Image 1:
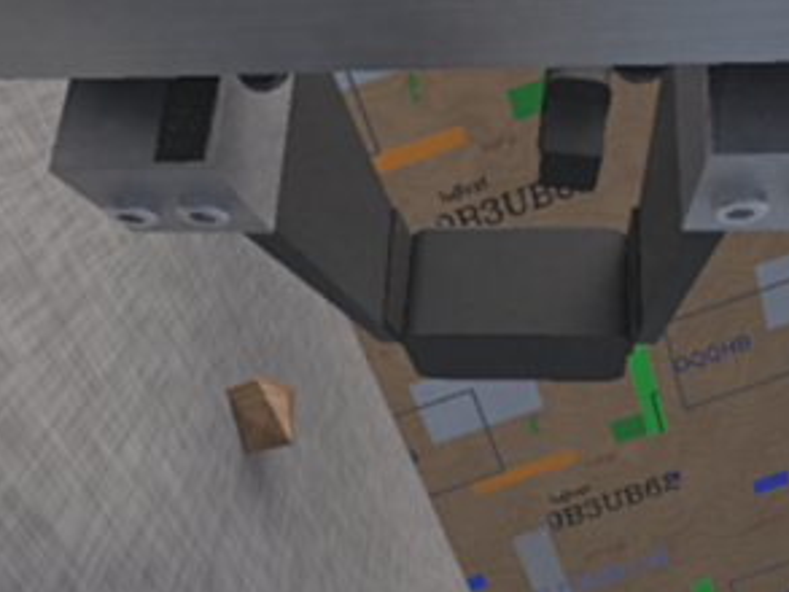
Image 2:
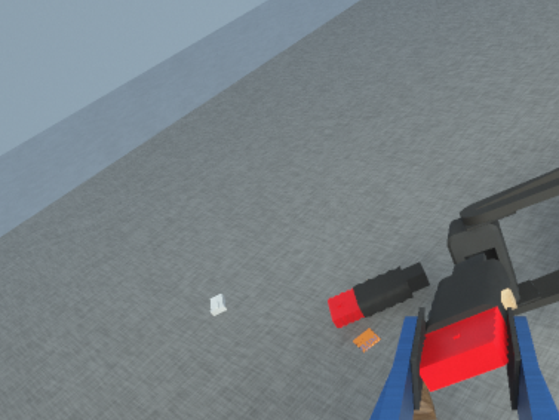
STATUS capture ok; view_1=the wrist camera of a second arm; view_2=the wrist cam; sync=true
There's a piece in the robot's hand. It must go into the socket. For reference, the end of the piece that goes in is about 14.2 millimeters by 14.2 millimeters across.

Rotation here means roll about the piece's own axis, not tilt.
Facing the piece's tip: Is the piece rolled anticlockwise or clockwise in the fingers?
Clockwise
